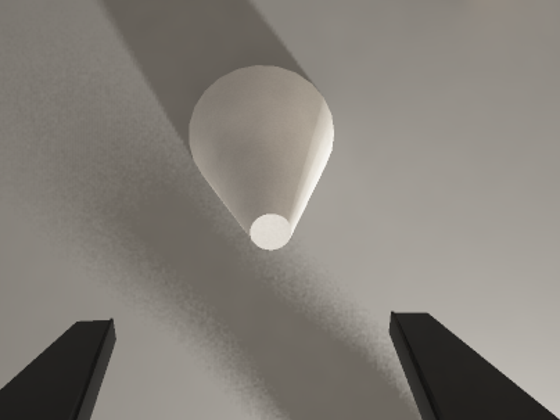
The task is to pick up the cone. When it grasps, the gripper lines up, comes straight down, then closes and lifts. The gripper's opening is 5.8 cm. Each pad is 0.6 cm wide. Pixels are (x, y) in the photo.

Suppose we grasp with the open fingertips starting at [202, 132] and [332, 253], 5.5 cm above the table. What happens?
It's held firmly, and lifts cleanly.
